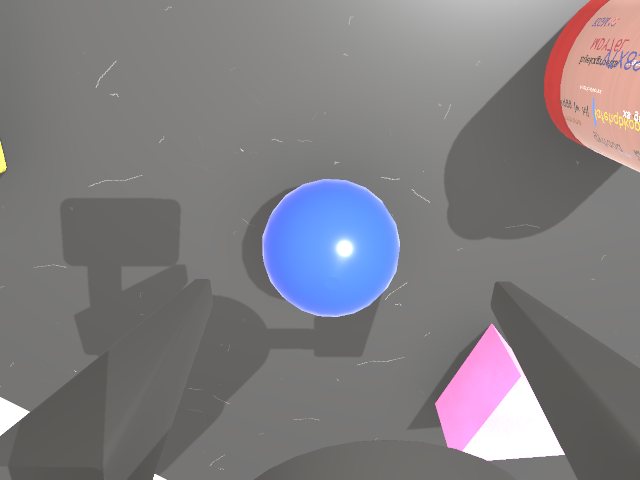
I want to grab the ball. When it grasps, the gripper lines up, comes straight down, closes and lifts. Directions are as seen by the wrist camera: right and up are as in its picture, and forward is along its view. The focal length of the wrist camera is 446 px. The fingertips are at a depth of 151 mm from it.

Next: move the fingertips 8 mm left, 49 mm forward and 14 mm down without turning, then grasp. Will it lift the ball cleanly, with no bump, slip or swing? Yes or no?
No

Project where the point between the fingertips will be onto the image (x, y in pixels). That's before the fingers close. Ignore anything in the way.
[327, 310]

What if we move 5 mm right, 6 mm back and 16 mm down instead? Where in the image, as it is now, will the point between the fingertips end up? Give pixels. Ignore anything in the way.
[369, 343]

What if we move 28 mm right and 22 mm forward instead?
[419, 285]
